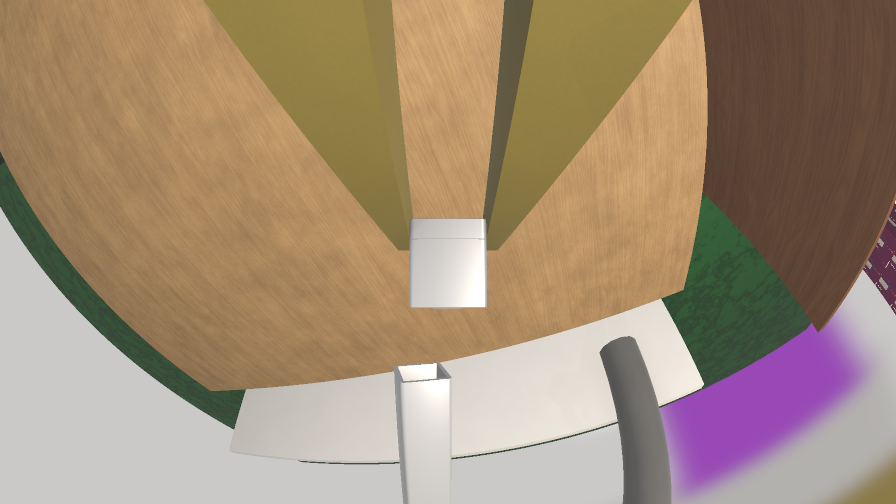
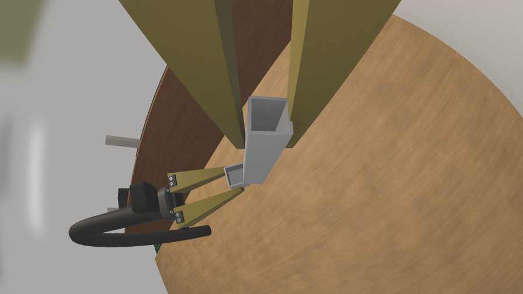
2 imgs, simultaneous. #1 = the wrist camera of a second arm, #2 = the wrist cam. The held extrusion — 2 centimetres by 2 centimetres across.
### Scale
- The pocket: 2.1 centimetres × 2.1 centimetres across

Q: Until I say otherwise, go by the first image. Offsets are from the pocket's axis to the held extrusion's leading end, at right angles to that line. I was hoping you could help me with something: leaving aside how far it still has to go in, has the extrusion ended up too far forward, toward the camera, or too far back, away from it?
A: back
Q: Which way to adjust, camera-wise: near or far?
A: Near.
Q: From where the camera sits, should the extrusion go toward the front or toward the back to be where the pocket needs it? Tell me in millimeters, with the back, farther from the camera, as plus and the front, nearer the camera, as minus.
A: -18.4 mm
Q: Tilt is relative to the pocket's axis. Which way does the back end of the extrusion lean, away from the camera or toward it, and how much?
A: Away from the camera, 6 degrees.
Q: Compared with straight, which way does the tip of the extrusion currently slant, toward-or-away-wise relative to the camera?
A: Toward the camera
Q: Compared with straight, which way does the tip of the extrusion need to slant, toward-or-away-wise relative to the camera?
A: Away from the camera
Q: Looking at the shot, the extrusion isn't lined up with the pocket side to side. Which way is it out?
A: Left
